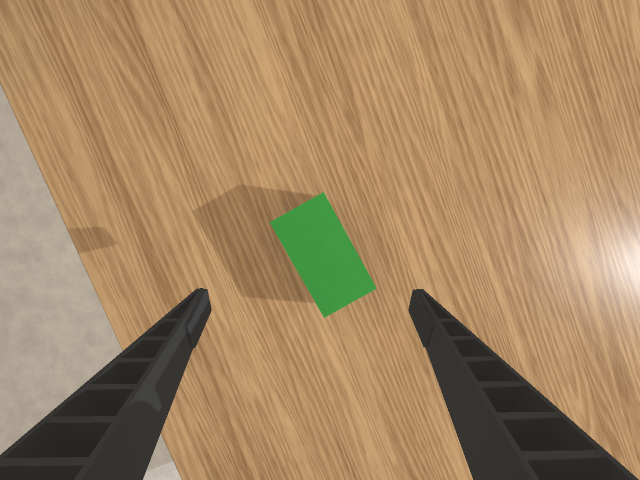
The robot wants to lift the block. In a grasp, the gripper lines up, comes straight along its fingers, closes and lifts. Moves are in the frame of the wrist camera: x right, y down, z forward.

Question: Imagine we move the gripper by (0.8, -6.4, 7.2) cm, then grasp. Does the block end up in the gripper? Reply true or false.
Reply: false

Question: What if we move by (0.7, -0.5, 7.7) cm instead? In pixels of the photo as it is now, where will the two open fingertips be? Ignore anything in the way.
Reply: (258, 270) and (387, 271)

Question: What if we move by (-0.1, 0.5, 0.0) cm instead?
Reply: (207, 310) and (407, 310)

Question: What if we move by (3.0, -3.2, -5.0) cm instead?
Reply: (247, 229) and (555, 232)

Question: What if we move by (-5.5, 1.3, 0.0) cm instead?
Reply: (95, 326) and (297, 326)
